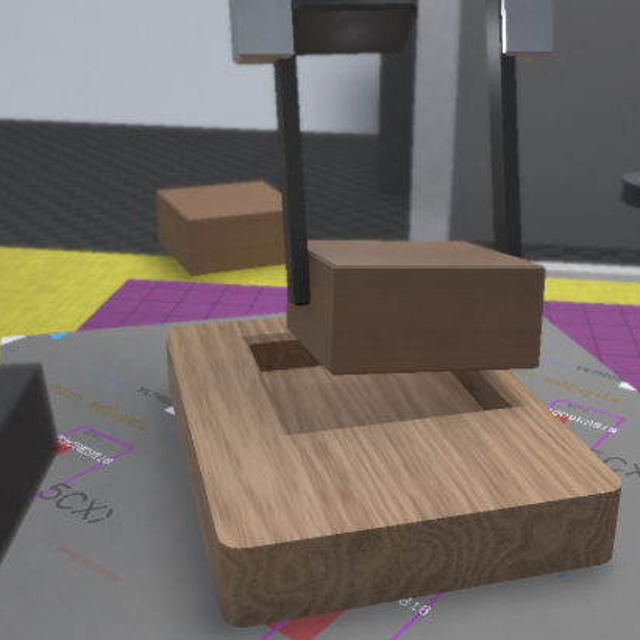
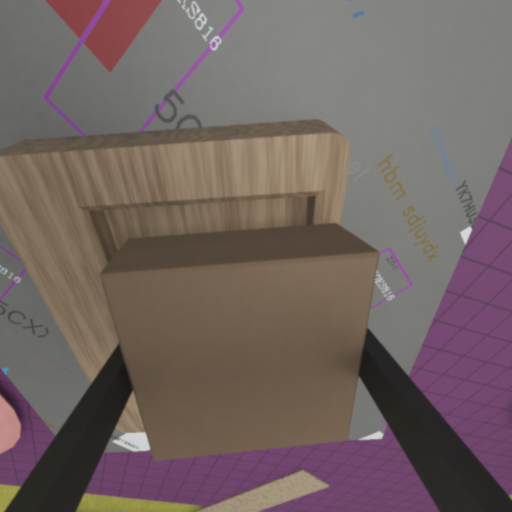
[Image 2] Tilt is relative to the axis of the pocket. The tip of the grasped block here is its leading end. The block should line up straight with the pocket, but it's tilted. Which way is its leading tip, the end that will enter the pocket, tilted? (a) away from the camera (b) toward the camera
a

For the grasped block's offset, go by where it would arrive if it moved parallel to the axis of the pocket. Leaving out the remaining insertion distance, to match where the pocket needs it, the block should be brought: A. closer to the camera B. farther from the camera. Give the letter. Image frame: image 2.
A

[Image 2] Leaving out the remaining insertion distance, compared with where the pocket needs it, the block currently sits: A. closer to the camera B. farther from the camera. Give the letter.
B

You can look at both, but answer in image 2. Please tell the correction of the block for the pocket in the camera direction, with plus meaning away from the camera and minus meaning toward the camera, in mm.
-3 mm

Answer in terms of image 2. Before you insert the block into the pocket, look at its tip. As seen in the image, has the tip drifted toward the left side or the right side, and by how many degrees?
The left side, 3 degrees

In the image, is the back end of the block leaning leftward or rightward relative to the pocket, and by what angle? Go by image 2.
Rightward, 3°

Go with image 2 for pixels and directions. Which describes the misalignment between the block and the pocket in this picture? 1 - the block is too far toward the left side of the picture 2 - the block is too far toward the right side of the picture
2

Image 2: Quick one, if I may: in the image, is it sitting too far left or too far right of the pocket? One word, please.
right
